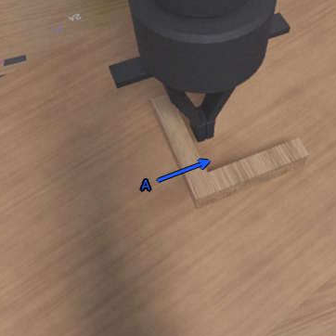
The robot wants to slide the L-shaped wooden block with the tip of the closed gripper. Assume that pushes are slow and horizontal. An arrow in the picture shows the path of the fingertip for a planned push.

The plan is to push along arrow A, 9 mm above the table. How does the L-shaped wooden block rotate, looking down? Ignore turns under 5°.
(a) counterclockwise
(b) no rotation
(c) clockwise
b
